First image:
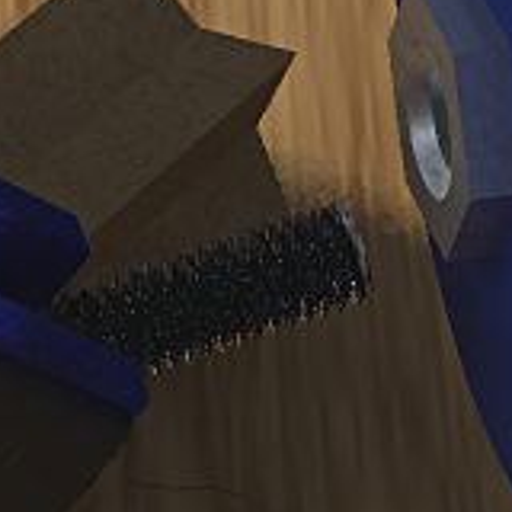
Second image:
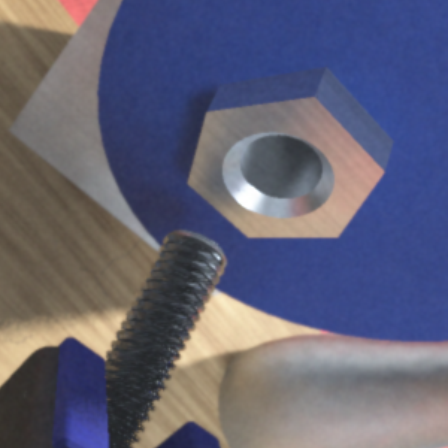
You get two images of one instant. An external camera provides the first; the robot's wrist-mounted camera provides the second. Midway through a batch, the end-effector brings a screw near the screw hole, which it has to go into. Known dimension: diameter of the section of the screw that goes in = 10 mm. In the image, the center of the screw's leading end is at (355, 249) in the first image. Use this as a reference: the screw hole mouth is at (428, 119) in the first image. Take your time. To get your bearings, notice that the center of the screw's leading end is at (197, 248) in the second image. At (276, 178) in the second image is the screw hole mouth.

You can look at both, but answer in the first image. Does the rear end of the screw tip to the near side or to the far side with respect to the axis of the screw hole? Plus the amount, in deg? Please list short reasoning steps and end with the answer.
If it were straight, the screw would be seen about 77° from end-on
It's seen about 81° from end-on
Its rear end leans 81 - 77 = 4° to the far side, so its tip points to the near side
Answer: 4° to the far side
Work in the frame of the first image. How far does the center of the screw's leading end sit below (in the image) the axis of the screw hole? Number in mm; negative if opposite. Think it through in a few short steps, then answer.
Tip at (355, 249), screw hole at (428, 119)
Gap along the axis ≈ 6.5 mm
Pushed straight in, it lands at (425, 238)
Its miss has a component of 117.0 px toward the bottom of the picture
Scale that way ≈ 11.25 px/mm
Offset = 117.0 / 11.25 = 10.4 mm
Answer: 10.4
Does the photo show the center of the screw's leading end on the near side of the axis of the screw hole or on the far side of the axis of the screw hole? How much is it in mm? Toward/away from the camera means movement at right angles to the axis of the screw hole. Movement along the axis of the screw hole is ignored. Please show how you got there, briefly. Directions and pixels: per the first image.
The first image: tip at (355, 249), screw hole at (428, 119)
The second image: tip at (197, 248), screw hole at (276, 178)
Let g be the gap along the axis, d the offset away from the first image's camera, and s the offset downward in the first image
s ≈ 10.4 mm
In the first image it looks 8.1 mm out along the axis: 0.97 g + 0.25 d = 8.1
In the second image it looks -6.8 mm across the axis (right is positive): -1.0 d + 0.06 s = -6.8
Solving: g = 6.4 mm, d = 7.4 mm
Answer: 7.4 mm to the far side
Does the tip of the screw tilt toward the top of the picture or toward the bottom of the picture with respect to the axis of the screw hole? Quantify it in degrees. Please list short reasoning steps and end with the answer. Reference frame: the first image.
Tip at (355, 249)
20 mm back along its center line: (145, 321)
If it were straight, that would be at (138, 283)
The difference has a component of 38.9 px toward the bottom of the picture
At about 11.27 px/mm, that's 38.9 / 11.27 = 3.5 mm
Its rear end leans asin(3.5 / 20) = 10° that way, so its tip points toward the top of the picture
Answer: 10° up
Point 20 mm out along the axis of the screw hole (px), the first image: (208, 152)
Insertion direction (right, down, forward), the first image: [0.96, -0.16, 0.24]
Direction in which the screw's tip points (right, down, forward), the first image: [0.93, -0.33, 0.15]
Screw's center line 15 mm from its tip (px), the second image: (152, 337)
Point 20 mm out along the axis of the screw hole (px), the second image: (227, 299)
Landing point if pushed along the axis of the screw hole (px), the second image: (211, 216)
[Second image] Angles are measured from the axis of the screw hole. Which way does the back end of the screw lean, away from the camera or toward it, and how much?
Away from the camera, 10 degrees.
